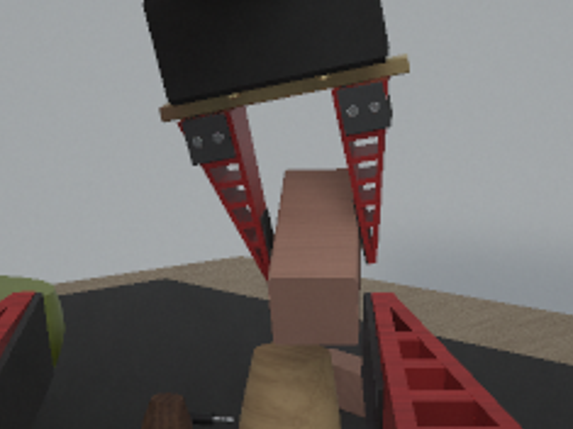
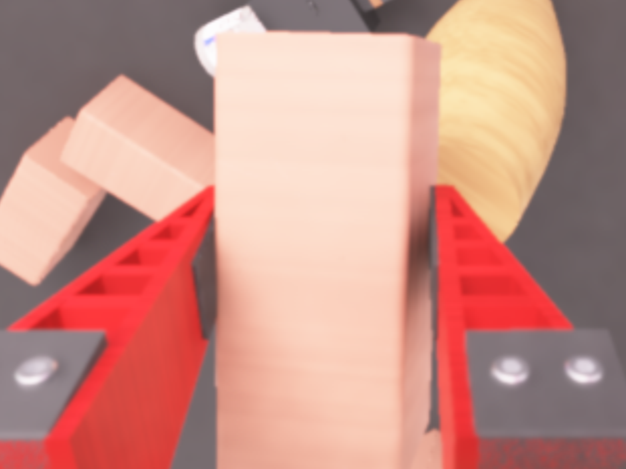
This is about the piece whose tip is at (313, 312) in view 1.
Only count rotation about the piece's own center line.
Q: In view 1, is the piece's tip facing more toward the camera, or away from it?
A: toward
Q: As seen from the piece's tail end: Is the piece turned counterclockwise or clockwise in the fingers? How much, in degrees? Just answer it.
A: counterclockwise, 10 deg
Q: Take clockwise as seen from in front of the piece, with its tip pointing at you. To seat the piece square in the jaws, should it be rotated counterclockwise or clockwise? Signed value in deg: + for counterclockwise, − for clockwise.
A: 10
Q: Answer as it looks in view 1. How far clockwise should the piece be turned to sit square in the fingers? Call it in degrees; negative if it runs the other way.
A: -10
